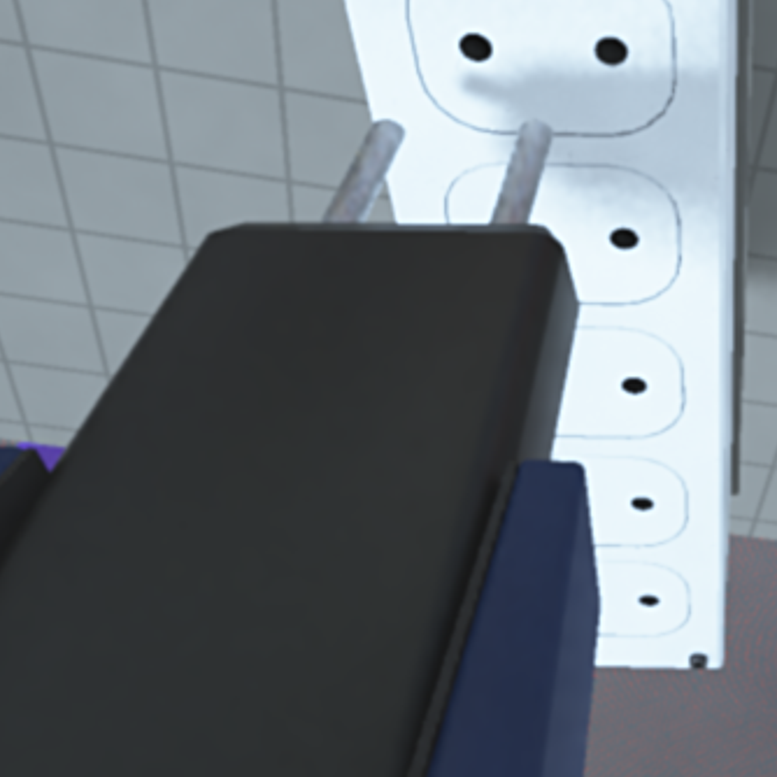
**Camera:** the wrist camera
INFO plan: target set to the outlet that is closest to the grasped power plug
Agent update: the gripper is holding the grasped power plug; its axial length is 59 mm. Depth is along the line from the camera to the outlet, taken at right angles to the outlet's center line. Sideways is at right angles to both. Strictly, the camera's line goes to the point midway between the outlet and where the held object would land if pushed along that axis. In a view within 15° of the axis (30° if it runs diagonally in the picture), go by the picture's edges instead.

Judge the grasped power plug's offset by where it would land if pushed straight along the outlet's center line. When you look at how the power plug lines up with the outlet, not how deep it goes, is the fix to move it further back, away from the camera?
No
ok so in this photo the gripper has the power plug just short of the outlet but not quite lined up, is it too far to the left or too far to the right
too far to the left
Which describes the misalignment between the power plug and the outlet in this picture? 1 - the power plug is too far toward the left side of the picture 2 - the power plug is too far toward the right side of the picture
1
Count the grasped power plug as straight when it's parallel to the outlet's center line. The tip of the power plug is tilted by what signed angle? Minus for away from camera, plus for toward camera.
+11°
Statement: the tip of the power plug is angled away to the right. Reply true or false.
false
